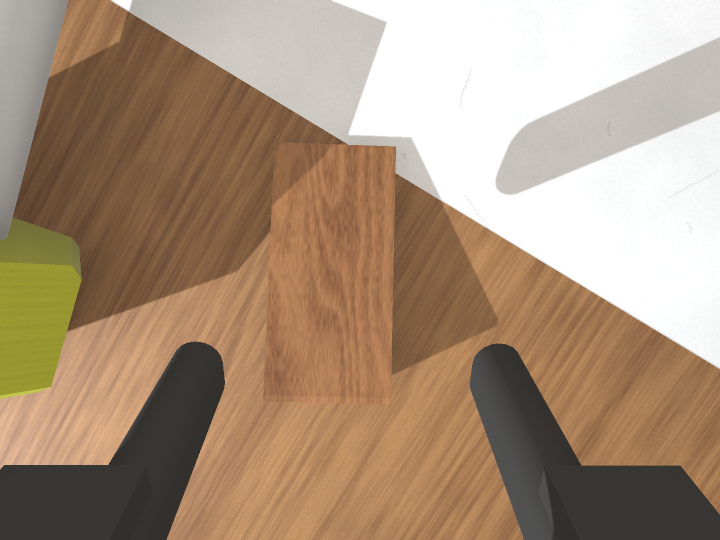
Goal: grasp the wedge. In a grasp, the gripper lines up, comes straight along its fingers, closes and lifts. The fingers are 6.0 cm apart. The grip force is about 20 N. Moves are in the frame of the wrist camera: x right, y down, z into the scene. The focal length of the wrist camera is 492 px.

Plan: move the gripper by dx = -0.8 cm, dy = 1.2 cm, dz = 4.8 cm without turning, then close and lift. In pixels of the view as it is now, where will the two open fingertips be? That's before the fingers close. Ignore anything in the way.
(240, 376) and (416, 376)

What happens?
It's held firmly, and lifts cleanly.

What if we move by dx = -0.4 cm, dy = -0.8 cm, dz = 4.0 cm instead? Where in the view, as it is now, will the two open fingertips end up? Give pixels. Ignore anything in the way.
(245, 320) and (429, 322)

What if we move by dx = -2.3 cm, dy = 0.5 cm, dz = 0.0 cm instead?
(131, 391) and (377, 392)
